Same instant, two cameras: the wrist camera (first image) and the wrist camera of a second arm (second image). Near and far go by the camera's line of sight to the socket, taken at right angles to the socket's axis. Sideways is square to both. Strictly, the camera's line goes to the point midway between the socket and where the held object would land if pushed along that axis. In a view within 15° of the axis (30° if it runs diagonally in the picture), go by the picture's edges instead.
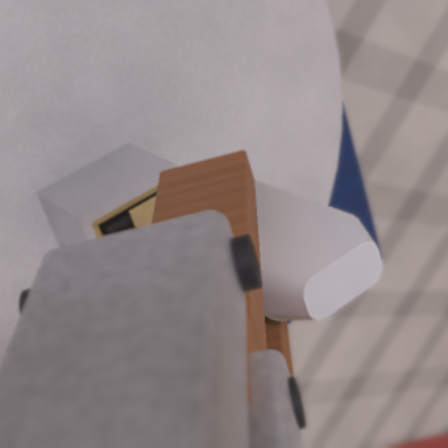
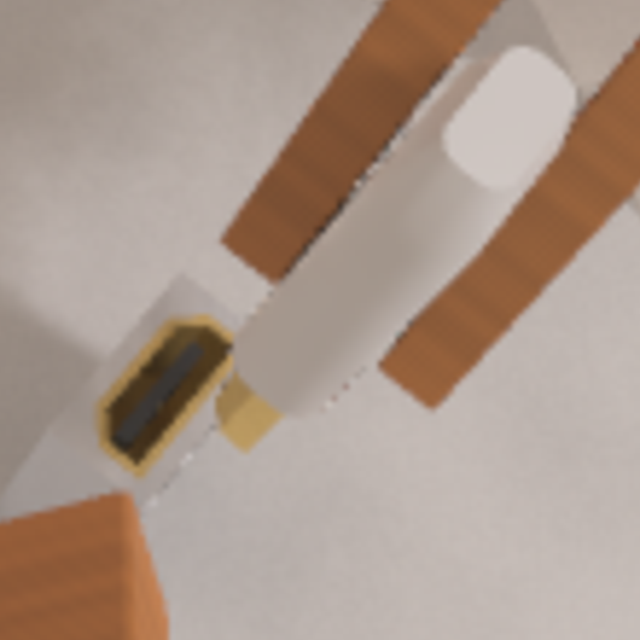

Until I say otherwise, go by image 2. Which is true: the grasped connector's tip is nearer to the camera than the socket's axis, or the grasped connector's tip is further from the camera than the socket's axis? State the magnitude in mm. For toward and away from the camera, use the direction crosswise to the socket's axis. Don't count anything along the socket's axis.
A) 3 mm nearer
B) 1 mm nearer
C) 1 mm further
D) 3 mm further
B
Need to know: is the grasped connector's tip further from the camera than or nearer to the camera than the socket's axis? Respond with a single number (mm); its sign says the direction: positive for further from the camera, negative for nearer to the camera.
-1
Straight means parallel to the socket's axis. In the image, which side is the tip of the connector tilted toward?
Left
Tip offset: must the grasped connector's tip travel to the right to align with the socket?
no
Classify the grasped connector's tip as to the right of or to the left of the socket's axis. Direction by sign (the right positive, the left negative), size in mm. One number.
6
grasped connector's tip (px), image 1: [171, 201]
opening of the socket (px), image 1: [138, 215]
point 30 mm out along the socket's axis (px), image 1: [240, 272]
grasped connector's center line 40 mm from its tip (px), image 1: [333, 275]
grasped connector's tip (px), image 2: [270, 375]
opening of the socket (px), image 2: [163, 387]
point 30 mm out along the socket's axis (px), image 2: [293, 209]
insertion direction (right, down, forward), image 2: [-0.30, 0.41, 0.86]
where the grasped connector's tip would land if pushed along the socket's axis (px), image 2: [216, 444]
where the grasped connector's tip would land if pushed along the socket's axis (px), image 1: [132, 181]
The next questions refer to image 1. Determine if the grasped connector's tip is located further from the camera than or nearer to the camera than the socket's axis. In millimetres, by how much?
nearer, 4 mm
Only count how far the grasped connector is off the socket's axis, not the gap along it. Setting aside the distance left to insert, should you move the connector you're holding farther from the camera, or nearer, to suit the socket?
Farther
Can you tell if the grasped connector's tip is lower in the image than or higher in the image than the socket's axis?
higher
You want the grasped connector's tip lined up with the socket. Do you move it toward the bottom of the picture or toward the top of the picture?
down
